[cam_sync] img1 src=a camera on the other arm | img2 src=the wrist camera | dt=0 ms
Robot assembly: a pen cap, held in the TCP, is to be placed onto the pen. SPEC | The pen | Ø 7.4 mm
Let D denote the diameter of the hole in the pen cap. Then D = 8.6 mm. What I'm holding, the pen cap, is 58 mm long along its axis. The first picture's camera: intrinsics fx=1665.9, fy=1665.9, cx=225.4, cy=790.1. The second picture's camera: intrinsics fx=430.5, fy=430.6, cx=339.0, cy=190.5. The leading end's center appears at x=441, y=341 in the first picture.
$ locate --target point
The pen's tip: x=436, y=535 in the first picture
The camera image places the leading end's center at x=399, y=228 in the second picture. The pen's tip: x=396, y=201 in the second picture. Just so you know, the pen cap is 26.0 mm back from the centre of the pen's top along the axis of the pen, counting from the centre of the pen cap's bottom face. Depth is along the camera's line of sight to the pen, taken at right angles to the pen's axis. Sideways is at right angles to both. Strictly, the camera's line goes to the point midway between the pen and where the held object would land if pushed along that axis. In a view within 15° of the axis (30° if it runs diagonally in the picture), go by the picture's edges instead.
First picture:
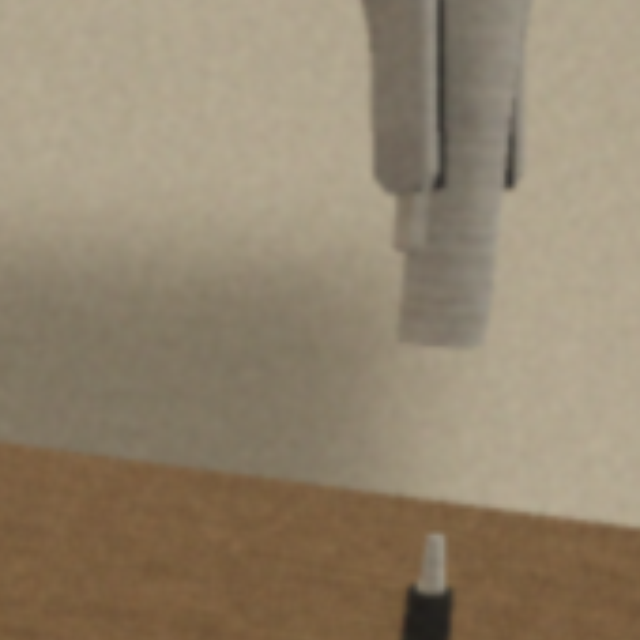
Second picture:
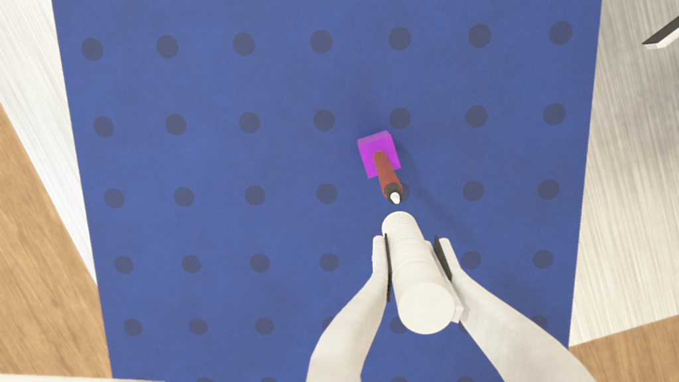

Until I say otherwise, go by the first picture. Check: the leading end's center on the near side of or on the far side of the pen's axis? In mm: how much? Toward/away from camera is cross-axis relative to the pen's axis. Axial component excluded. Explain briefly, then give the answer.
The first picture: leading end at x=441, y=341, pen at x=436, y=535
The second picture: leading end at x=399, y=228, pen at x=396, y=201
Let g be the gap along the axis, d the offset away from the first picture's camera, and s the offset to the right in the first picture
s ≈ -1.9 mm
In the first picture it looks 26.0 mm out along the axis: 0.97 g + 0.23 d = 26.0
In the second picture it looks -2.5 mm across the axis (right is positive): -0.98 d - 0.21 s = -2.5
Solving: g = 26.1 mm, d = 3.0 mm
=> 3.0 mm to the far side

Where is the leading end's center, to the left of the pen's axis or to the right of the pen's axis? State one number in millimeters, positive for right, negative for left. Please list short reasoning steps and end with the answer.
Leading end at x=441, y=341, pen at x=436, y=535
Gap along the axis ≈ 26.0 mm
Pushed straight on, it lands at x=422, y=529
Its miss has a component of 13.6 px left
Scale that way ≈ 7.14 px/mm
Offset = 13.6 / 7.14 = 1.9 mm
=> -1.9
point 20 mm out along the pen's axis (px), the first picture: x=450, y=391
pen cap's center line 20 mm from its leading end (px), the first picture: x=456, y=185
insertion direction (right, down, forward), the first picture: [-0.05, 0.92, 0.38]
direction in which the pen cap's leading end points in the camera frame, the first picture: [-0.05, 0.92, 0.38]
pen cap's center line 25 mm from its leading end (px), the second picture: x=408, y=254
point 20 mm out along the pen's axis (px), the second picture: x=401, y=214
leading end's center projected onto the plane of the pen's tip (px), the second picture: x=393, y=208
